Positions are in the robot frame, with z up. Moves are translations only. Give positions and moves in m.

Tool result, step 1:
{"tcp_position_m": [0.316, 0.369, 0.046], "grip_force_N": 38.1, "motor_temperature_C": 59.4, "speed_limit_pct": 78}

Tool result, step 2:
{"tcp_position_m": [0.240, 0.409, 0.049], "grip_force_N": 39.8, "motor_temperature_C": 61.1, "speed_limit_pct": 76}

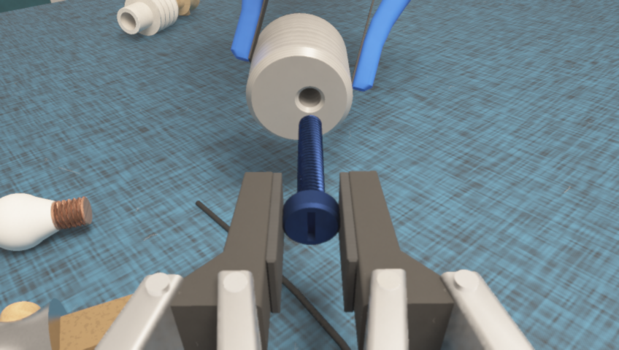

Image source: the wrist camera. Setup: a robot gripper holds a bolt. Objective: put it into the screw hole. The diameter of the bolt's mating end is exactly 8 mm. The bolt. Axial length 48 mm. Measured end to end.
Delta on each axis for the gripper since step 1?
[-0.076, 0.040, 0.003]
